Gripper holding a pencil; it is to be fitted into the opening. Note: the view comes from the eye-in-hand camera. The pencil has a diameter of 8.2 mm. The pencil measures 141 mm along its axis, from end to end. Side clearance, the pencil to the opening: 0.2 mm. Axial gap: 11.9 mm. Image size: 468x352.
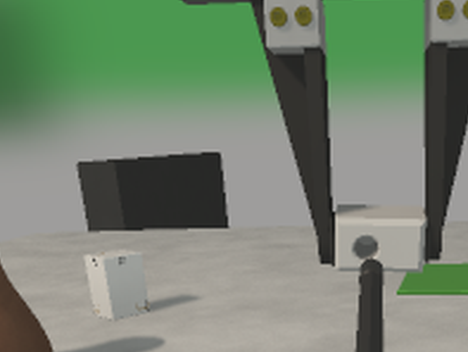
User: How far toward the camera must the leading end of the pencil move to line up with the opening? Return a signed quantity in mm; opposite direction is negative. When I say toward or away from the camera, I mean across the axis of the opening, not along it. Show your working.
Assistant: Leading end at (371, 269), opening at (366, 249)
Gap along the axis ≈ 11.9 mm
Pushed straight in, it lands at (371, 259)
Its miss has a component of 9.8 px away from the camera
Scale that way ≈ 2.74 px/mm
Offset = 9.8 / 2.74 = 3.6 mm
Final answer: +3.6
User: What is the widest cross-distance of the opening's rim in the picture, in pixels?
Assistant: 24 px
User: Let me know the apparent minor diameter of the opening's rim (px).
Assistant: 24 px
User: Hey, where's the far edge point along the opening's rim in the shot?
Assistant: (365, 260)
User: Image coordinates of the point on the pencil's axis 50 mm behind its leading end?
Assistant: (370, 323)
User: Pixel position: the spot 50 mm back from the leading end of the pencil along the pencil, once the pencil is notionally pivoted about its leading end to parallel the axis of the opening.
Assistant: (370, 323)
